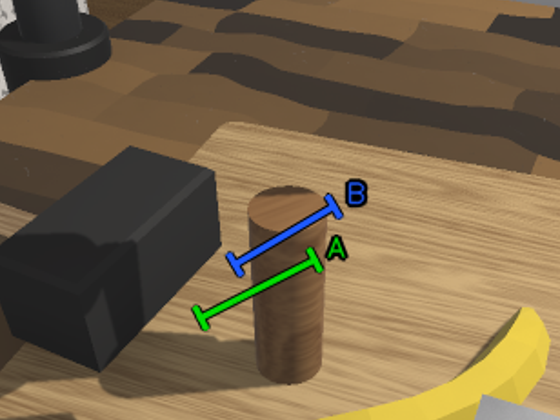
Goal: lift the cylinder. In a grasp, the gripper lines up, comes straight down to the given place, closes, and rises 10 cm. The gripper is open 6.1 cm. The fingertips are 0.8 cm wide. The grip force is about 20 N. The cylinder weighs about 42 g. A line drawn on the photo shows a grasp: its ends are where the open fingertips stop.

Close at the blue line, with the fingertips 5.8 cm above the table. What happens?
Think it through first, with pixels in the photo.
Open fingertips: (234, 264) and (333, 206)
Way in: clear.
The fingers overlap it by 2.9 cm from their tips.
They only catch its edge, so the first finger pushes it aside.
Answer: A finger catches its edge, and pushes it aside.
